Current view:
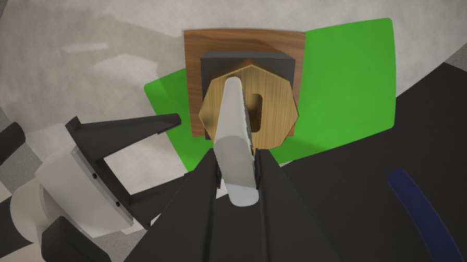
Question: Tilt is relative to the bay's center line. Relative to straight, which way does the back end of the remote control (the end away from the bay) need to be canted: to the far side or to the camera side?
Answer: Far side
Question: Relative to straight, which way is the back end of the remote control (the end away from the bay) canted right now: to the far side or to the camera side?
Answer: Camera side
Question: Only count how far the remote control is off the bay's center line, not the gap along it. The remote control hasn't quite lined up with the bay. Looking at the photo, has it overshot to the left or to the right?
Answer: It has overshot to the left.
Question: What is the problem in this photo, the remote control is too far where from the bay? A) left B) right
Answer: A
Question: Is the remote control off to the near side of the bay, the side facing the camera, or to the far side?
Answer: near
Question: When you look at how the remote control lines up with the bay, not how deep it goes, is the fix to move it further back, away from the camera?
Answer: Yes
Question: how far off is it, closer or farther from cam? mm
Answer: closer, 21.5 mm
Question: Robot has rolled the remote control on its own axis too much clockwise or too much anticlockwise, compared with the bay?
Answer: anticlockwise
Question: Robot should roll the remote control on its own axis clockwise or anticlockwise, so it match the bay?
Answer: clockwise
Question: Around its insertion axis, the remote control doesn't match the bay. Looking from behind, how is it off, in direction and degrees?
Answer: Counter-clockwise by 12.7°
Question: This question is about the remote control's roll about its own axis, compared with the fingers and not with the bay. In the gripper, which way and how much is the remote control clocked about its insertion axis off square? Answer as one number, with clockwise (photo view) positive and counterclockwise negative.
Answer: -12.8°
